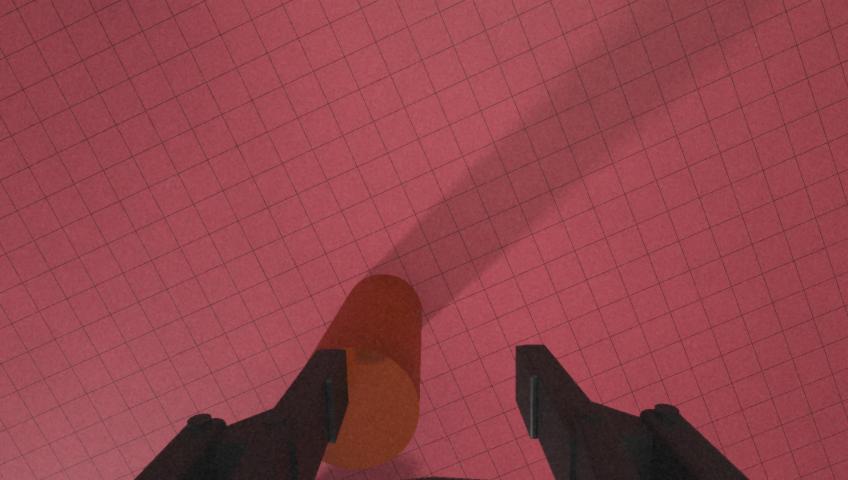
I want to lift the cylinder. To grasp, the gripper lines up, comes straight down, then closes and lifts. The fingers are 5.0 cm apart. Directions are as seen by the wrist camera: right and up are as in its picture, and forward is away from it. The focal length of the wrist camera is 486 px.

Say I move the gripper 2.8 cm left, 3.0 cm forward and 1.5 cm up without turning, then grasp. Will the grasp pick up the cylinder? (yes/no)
no

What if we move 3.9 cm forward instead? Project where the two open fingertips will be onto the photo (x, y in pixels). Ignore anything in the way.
(363, 347) and (495, 344)

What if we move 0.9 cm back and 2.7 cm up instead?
(342, 290) and (521, 286)

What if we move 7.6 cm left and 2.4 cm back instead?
(26, 403) and (226, 399)

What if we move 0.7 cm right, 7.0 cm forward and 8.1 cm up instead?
(387, 149) and (500, 146)

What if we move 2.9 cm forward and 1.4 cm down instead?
(360, 392) and (500, 389)

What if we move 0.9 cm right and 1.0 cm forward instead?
(380, 367) and (537, 363)
